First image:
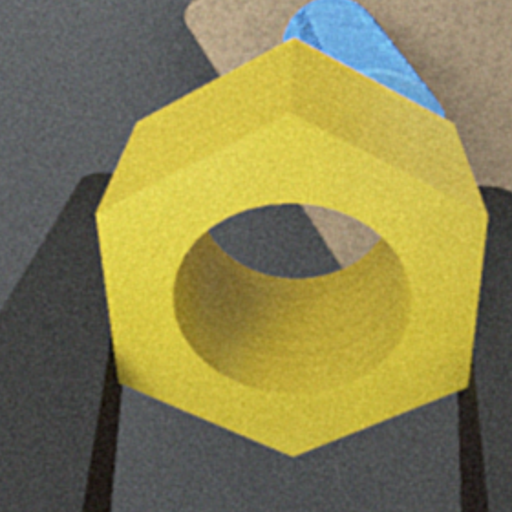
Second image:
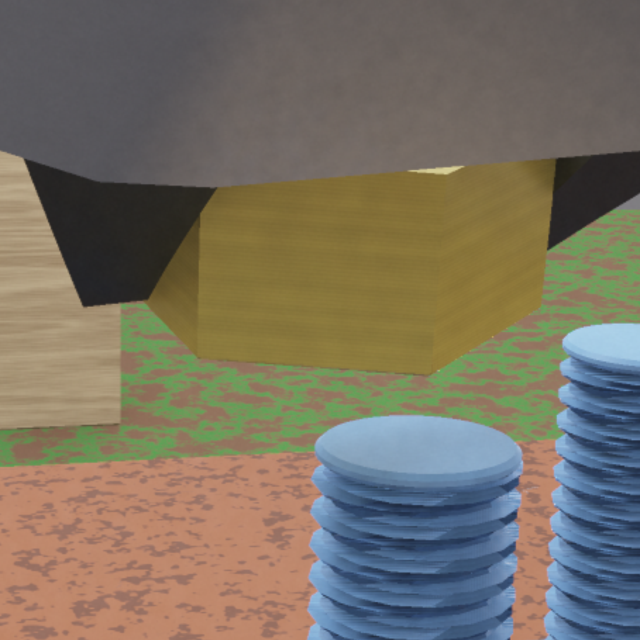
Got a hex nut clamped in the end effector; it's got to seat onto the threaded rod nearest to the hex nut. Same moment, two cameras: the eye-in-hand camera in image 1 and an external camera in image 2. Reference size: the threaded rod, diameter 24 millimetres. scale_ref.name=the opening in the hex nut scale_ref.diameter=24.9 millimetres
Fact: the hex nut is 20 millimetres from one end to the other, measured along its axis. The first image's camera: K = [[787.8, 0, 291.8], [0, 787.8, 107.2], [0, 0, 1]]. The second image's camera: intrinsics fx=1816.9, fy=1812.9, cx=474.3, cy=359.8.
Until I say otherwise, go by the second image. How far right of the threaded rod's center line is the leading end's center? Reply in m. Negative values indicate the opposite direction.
-0.010

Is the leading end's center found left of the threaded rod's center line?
Yes

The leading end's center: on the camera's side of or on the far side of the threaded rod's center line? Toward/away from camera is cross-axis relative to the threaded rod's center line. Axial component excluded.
Camera's side

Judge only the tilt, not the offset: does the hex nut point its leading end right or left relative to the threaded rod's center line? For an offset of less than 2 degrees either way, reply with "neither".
neither

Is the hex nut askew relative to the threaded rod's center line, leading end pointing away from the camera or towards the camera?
Away

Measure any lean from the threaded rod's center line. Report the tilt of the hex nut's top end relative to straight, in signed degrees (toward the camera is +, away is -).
+9.7°
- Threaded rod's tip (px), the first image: (372, 143)
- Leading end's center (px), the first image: (295, 199)
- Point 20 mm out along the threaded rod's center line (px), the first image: (392, 195)
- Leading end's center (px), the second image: (329, 293)
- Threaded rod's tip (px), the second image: (419, 443)
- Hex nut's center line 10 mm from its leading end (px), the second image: (334, 203)
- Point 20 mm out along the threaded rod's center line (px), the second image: (426, 267)
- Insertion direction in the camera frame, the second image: [-0.05, 0.97, 0.25]
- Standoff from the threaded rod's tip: 0.018 m
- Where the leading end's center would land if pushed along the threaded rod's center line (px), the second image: (324, 458)
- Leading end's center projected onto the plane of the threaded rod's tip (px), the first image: (290, 152)

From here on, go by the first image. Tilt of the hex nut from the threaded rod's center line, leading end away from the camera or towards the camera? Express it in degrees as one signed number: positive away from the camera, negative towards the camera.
-8.3
